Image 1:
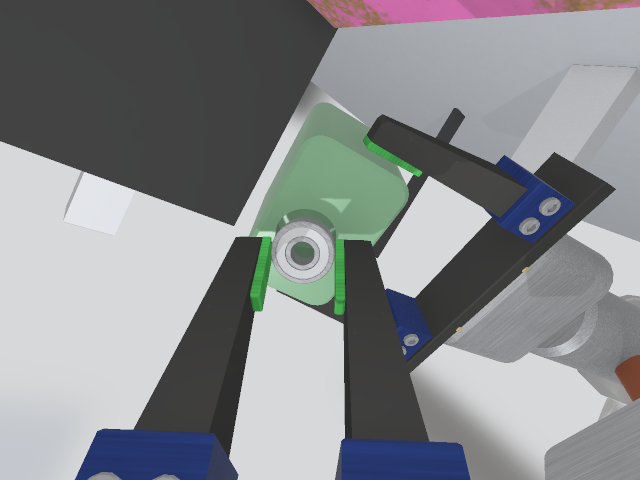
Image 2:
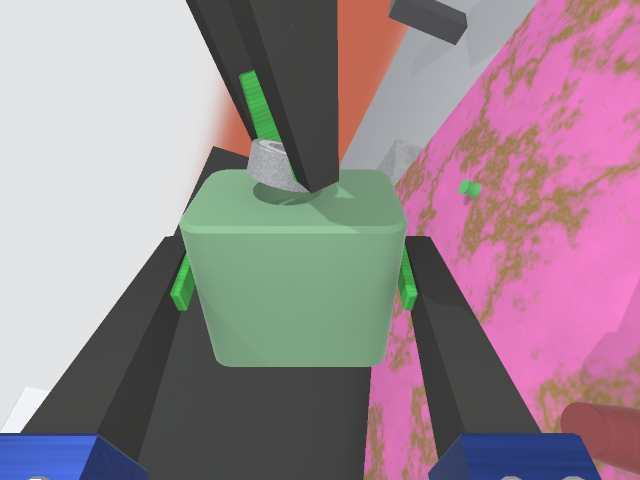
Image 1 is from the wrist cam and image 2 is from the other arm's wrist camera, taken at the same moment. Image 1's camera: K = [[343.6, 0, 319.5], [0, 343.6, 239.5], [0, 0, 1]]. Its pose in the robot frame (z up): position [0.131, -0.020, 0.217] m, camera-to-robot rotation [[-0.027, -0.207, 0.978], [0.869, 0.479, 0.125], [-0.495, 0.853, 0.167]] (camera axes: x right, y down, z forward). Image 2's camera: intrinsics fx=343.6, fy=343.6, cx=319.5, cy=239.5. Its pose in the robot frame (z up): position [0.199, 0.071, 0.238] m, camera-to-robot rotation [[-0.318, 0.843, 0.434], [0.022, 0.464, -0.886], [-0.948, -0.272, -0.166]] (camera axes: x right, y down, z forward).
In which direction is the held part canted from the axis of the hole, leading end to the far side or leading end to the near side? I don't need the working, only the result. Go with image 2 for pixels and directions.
Near side
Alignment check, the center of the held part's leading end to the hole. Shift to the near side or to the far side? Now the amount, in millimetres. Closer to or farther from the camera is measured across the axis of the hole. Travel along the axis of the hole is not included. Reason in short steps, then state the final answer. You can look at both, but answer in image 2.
Image 2: leading end at [280, 179], hole at [287, 188]
Image 1: leading end at [305, 247], hole at [305, 236]
Let g be the gap along the axis, d the offset away from image 2's camera, and s the offset to the right in image 2
s ≈ -1.6 mm
In image 2 it looks 2.4 mm out along the axis: 0.9 g + 0.44 d = 2.4
In image 1 it looks 0.2 mm across the axis (right is positive): -0.96 d + 0.27 s = 0.2
Solving: g = 3.0 mm, d = -0.7 mm
Answer: Far side, 0.7 mm
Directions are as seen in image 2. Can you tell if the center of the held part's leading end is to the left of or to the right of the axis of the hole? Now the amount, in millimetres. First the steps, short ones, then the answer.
Leading end at [280, 179], hole at [287, 188]
Gap along the axis ≈ 3.0 mm
Pushed straight in, it lands at [281, 190]
Its miss has a component of 6.3 px left
Scale that way ≈ 4.0 px/mm
Offset = 6.3 / 4.0 = 1.6 mm
Answer: Left, 1.6 mm
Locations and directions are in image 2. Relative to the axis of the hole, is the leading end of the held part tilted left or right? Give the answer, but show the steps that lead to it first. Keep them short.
Leading end at [280, 179]
10 mm back along its center line: [290, 138]
If it were straight, that would be at [278, 138]
The difference has a component of 12.8 px right
At about 4.33 px/mm, that's 12.8 / 4.33 = 3.0 mm
Its tail end leans asin(3.0 / 10) = 17° that way, so its leading end points left
Answer: Left
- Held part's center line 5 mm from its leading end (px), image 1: [303, 251]
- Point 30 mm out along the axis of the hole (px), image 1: [296, 308]
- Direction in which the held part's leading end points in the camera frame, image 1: [0.05, -0.21, 0.98]
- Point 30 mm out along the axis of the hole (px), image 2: [280, 54]
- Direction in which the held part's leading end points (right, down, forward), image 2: [-0.28, 0.88, 0.38]
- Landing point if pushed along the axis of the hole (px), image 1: [305, 241]
